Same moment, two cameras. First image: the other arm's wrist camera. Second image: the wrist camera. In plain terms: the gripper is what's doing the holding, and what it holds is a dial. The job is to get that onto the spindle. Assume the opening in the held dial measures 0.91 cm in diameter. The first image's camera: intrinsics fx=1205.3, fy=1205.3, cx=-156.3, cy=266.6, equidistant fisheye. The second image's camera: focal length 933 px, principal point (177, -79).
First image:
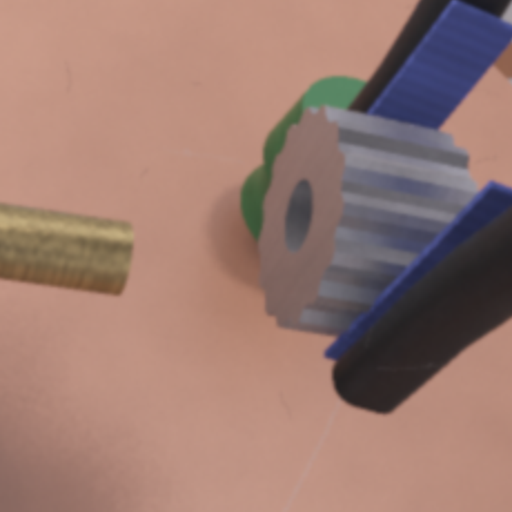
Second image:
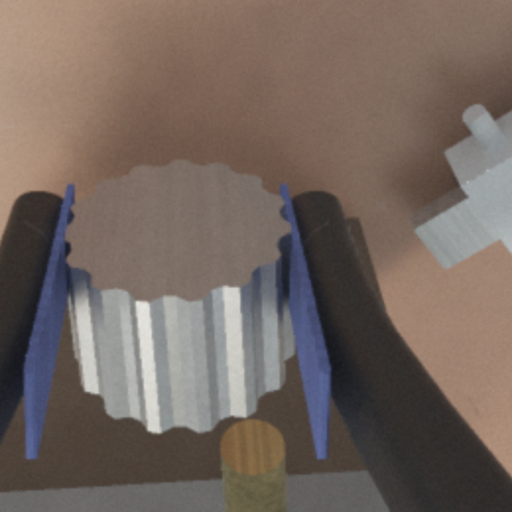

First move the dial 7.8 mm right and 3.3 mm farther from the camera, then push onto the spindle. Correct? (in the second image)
Yes. It's already straight, so go ahead.
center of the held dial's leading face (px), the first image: (298, 216)
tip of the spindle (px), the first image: (123, 258)
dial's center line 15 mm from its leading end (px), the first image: (405, 236)
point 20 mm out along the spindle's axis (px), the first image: (282, 282)
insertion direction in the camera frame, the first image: [-0.99, -0.14, 0.01]
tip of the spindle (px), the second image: (252, 446)
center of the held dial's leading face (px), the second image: (184, 343)
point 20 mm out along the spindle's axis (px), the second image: (245, 329)
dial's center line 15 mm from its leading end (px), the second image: (176, 242)
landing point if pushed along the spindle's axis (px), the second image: (196, 471)
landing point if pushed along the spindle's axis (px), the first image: (129, 188)
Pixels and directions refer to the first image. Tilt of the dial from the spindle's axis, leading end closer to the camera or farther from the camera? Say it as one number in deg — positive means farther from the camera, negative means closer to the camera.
-1
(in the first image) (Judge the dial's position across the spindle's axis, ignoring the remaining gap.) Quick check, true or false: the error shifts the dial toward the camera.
False
